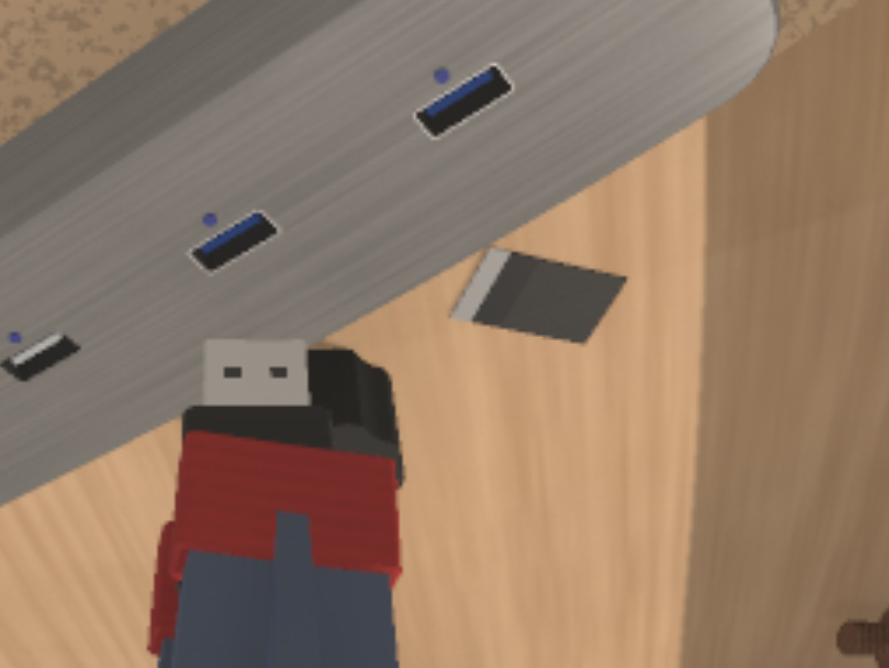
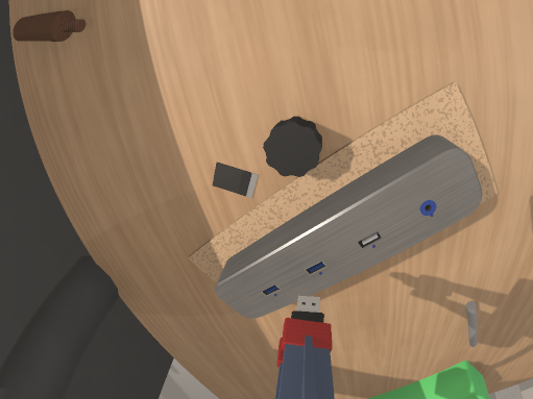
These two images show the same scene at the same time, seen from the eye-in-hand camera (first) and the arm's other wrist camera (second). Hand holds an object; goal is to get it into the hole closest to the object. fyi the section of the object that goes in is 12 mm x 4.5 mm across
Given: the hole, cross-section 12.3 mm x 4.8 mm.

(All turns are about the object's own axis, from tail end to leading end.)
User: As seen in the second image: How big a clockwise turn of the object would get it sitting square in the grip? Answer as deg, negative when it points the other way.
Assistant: 10.1
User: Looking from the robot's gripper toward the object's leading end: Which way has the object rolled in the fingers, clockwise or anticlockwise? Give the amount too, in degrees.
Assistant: 10.1 deg anticlockwise
